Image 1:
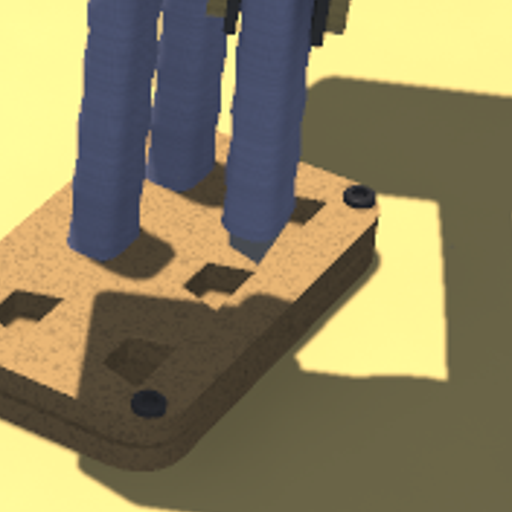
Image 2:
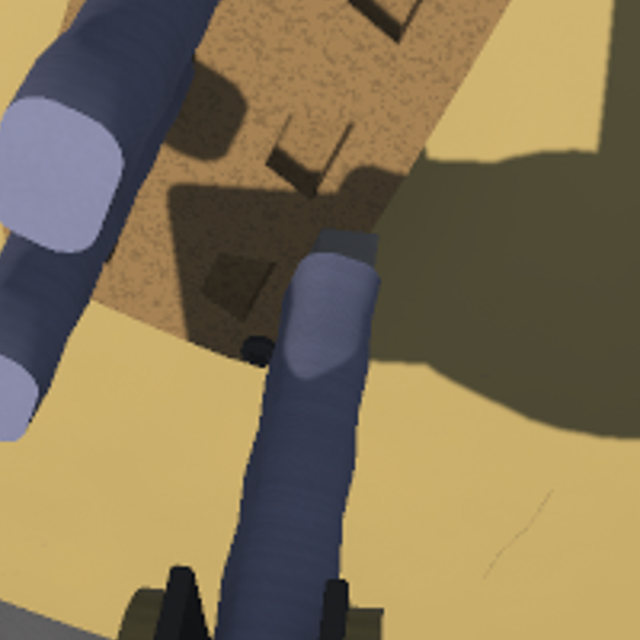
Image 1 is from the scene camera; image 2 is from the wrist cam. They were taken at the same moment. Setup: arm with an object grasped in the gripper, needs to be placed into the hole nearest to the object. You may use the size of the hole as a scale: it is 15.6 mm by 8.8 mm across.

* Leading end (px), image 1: [255, 238]
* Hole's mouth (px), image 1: [215, 281]
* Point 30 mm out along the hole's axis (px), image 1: [231, 148]
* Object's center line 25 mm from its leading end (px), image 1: [265, 137]
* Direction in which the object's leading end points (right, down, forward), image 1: [0.04, 0.78, 0.62]
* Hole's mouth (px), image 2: [304, 152]
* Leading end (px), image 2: [337, 254]
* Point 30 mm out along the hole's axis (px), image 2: [269, 291]
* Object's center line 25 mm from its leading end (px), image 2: [309, 411]
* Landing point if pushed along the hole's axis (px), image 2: [348, 188]
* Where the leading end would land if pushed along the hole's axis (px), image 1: [247, 304]
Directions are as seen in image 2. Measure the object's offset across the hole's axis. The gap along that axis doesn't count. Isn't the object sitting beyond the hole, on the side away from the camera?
Yes
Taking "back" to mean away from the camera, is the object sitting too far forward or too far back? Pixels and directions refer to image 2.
too far back
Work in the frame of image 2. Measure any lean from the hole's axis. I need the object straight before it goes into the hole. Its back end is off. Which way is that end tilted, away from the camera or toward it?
Away from the camera.
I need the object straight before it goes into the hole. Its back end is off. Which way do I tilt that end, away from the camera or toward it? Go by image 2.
Toward the camera.
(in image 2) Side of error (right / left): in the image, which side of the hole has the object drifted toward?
Right
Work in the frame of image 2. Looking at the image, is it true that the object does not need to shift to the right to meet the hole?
Yes
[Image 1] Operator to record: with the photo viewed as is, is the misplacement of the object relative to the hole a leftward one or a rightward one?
Rightward
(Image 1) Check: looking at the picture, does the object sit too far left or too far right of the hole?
Too far right
